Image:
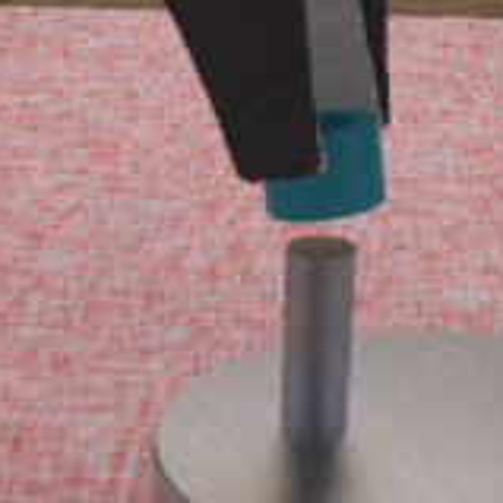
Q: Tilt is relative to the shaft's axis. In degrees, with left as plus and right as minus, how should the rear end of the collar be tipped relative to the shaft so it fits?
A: -9°

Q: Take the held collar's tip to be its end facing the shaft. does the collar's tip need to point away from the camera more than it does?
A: yes

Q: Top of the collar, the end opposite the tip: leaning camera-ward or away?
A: Away
